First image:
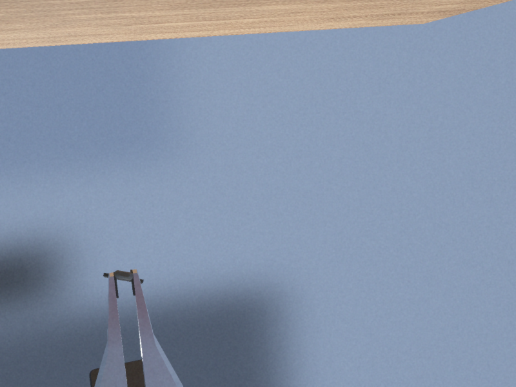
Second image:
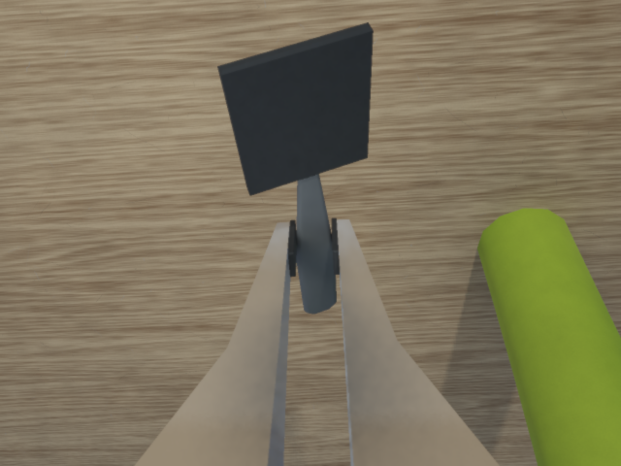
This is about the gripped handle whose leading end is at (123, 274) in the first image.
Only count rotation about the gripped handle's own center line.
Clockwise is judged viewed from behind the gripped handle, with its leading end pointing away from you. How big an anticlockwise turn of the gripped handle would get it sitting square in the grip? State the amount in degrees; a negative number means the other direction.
-18
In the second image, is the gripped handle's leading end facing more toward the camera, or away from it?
away
